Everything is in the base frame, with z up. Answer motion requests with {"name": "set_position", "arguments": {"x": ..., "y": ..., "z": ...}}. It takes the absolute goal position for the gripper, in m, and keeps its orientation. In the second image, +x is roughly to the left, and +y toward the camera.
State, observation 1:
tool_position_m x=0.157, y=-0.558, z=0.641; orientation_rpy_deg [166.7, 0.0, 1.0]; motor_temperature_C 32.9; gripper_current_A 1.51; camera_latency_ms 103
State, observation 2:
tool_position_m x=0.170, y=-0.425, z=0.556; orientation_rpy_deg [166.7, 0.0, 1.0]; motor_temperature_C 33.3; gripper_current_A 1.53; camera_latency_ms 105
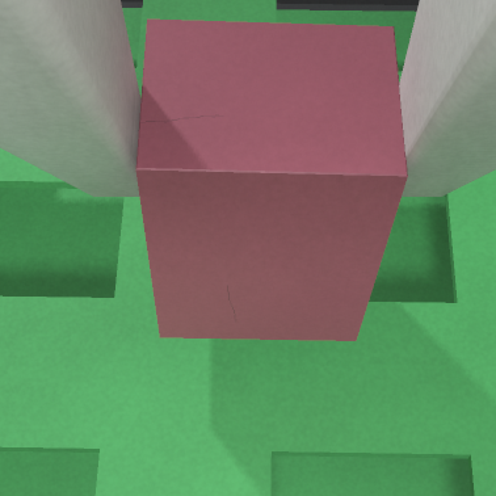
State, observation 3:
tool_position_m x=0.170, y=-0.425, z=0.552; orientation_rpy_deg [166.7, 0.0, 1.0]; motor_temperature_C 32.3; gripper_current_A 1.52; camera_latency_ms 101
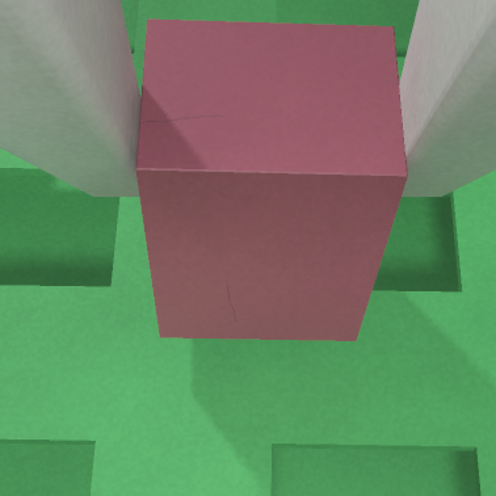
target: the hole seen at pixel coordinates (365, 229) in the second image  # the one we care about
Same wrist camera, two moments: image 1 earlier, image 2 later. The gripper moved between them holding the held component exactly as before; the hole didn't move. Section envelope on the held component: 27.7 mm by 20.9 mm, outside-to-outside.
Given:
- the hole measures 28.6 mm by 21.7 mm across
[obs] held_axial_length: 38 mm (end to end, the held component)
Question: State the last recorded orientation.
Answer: [166.7, 0.0, 1.0]
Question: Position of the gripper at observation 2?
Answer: x=0.170, y=-0.425, z=0.556
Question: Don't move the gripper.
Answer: {"name": "set_position", "arguments": {"x": 0.170, "y": -0.425, "z": 0.552}}
